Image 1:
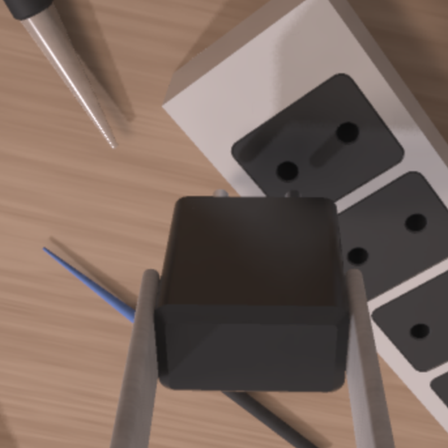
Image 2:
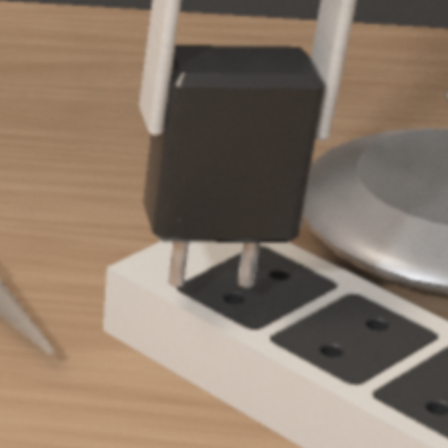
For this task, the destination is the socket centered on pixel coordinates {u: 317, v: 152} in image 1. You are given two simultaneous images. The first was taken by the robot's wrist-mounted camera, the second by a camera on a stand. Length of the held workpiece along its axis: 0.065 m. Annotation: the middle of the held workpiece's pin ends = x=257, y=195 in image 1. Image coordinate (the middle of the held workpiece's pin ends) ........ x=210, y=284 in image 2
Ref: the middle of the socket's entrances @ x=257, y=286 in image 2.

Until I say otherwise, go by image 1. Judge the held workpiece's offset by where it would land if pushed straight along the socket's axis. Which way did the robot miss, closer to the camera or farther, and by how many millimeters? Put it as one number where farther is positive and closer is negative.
+9.8 mm
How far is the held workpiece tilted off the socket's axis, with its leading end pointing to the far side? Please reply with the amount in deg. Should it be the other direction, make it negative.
1
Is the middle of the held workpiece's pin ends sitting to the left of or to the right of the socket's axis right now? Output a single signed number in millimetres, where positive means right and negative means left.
-15.0
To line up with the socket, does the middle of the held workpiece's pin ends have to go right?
Yes
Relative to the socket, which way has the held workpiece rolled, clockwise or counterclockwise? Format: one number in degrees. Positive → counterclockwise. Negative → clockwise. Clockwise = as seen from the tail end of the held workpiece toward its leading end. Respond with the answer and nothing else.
-38
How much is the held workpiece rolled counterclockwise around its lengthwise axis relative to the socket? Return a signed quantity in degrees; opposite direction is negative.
-38
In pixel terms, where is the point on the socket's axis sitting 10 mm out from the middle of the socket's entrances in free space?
x=317, y=171
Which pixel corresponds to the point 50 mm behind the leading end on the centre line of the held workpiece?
x=252, y=311
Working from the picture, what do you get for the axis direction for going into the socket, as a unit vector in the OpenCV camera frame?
[0.06, -0.59, 0.80]
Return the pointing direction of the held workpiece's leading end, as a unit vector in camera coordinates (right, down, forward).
[0.02, -0.58, 0.81]
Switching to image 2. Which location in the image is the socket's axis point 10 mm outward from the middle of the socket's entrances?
x=260, y=255
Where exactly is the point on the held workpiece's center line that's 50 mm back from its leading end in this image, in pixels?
x=234, y=115
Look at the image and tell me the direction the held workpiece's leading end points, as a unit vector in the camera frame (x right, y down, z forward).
[-0.03, 0.84, 0.54]
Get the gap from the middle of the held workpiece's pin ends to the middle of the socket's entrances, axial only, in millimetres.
7.0 mm
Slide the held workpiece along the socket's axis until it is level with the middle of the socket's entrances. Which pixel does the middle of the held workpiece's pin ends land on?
x=208, y=305
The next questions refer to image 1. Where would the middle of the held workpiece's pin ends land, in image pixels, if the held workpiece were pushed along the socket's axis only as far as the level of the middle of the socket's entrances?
x=258, y=182
